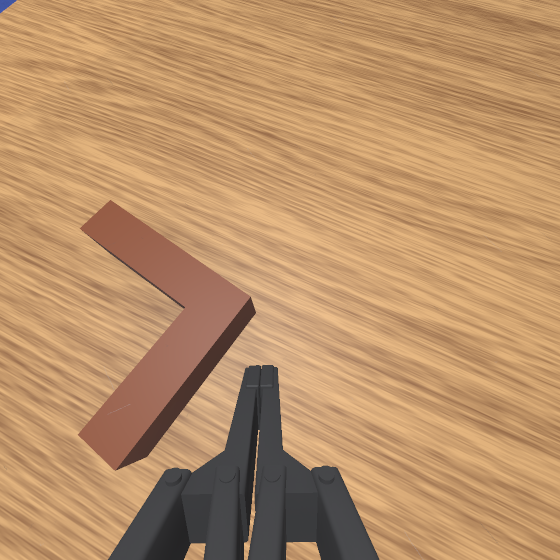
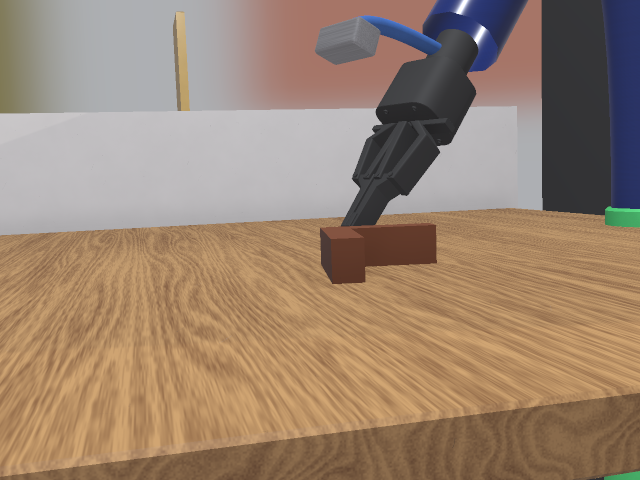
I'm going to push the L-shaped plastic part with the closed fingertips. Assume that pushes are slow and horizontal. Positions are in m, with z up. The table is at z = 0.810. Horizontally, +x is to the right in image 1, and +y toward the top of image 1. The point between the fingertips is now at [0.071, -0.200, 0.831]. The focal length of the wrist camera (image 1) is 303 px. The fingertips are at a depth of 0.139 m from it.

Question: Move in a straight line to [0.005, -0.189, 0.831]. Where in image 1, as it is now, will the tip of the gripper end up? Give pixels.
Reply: [123, 361]

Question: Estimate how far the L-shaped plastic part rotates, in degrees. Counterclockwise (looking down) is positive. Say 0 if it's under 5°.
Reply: -33
